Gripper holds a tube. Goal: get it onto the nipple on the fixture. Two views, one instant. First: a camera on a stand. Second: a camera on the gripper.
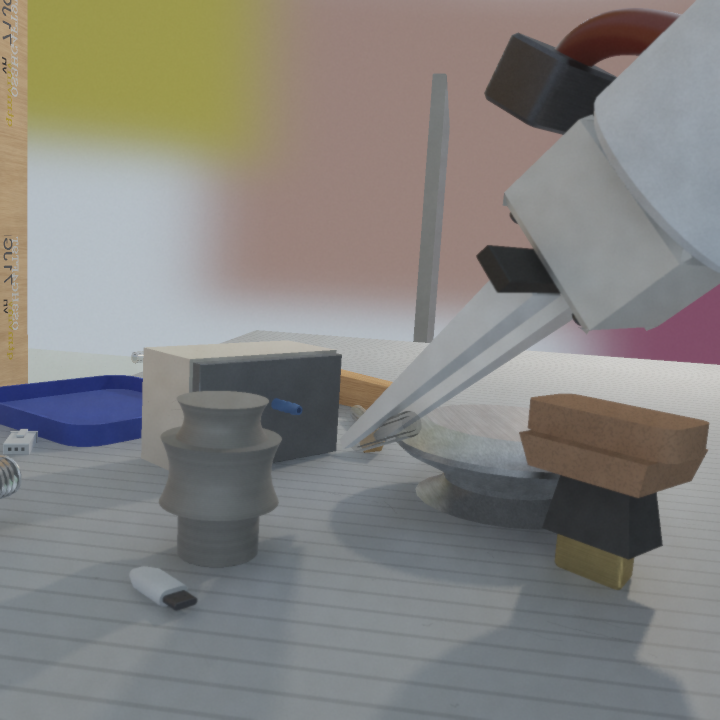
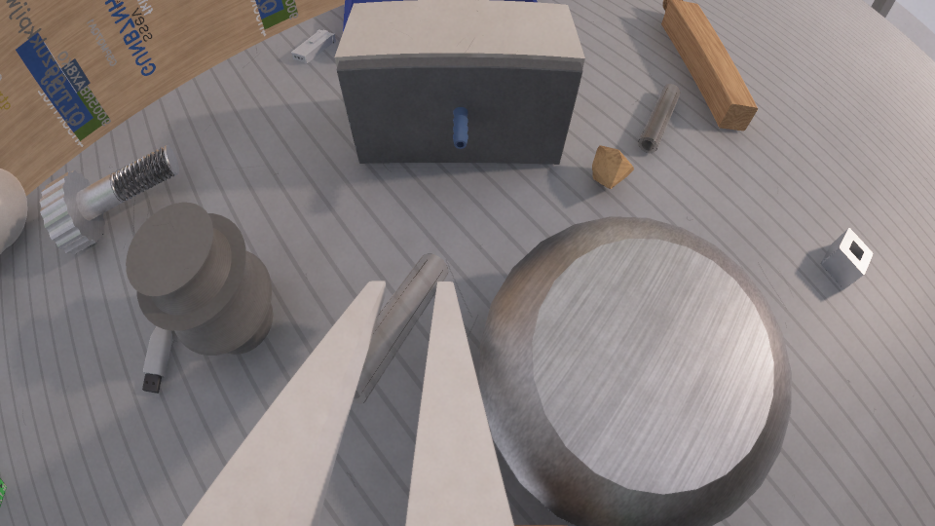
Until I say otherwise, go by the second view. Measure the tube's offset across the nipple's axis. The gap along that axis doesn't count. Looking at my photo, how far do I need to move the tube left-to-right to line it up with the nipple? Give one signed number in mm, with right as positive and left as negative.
+7.8 mm
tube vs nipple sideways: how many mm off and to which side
7.8 mm, left
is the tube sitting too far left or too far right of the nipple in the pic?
too far left
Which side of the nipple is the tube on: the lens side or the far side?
the far side
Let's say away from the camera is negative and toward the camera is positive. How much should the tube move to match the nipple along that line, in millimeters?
+3.3 mm
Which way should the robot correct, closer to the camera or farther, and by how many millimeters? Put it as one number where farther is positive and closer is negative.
-3.3 mm
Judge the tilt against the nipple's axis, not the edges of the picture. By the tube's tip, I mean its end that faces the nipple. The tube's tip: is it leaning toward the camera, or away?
away
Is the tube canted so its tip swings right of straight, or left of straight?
Right
